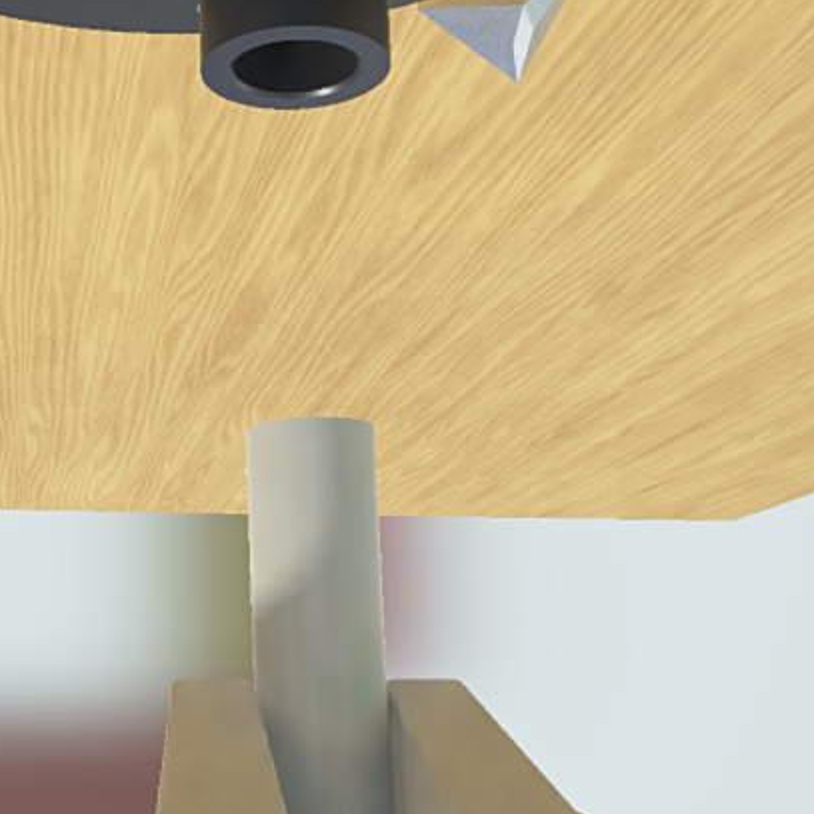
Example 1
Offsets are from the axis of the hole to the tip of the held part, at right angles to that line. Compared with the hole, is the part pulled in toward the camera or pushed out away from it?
Pulled in
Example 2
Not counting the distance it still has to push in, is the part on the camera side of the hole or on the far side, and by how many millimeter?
On the camera side, 0.8 mm.
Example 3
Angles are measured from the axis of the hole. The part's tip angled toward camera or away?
toward
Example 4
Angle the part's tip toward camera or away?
away
